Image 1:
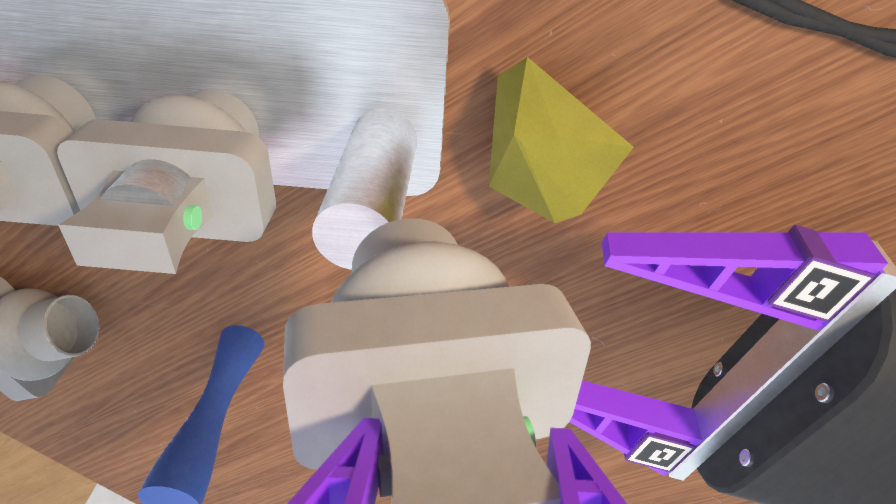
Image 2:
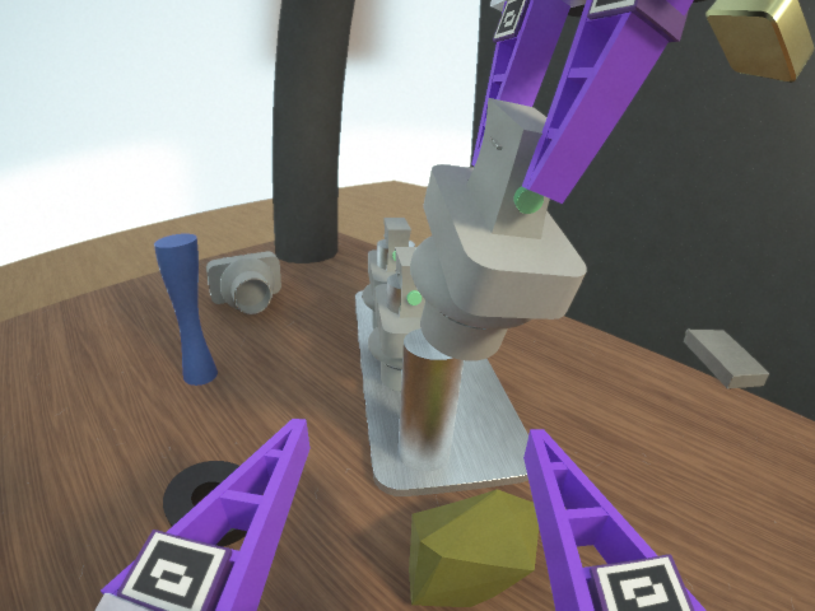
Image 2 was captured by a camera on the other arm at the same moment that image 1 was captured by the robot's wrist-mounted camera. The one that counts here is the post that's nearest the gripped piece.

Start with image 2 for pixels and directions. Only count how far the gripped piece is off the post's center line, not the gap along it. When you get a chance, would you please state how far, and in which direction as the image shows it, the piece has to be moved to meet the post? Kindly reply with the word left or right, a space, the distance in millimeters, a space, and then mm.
left 9.0 mm

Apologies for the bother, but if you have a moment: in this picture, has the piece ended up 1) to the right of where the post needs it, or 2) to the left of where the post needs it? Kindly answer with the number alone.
1

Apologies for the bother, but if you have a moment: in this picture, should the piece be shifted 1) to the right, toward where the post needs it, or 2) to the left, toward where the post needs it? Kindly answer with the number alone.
2

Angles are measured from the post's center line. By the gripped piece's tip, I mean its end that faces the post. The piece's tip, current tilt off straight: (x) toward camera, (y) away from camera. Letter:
y

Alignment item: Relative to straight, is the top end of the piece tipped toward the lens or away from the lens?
The top end is tipped 13° toward the lens.

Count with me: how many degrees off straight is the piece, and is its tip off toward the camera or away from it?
13 degrees, away from the camera.

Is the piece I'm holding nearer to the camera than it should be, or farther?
It's nearer than it should be.

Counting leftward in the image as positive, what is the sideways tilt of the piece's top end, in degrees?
-9°

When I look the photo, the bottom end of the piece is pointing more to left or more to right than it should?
left
